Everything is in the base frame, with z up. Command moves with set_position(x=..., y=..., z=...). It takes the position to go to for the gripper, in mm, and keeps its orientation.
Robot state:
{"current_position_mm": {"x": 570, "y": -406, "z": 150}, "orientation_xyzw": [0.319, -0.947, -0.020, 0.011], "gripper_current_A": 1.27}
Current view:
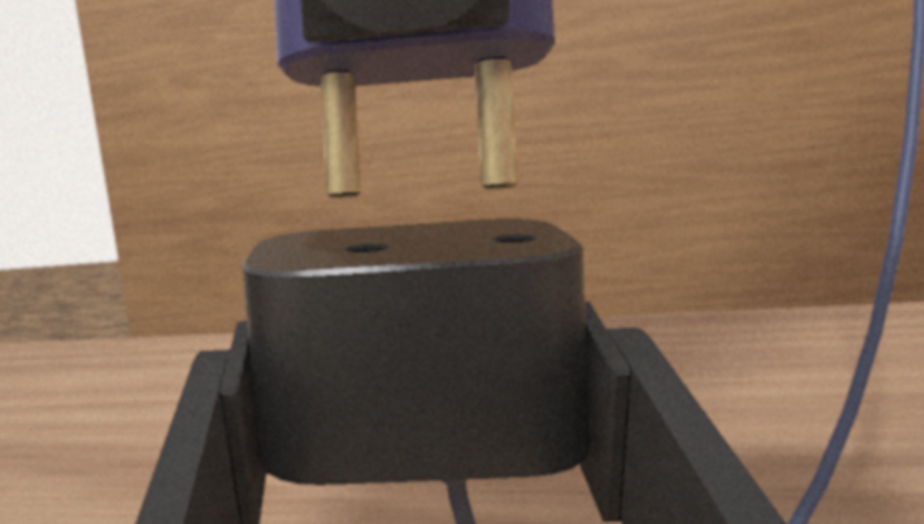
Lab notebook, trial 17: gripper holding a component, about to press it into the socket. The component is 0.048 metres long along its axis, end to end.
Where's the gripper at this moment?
{"x": 570, "y": -406, "z": 150}
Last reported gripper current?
1.27 A
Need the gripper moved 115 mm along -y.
set_position(x=570, y=-521, z=150)
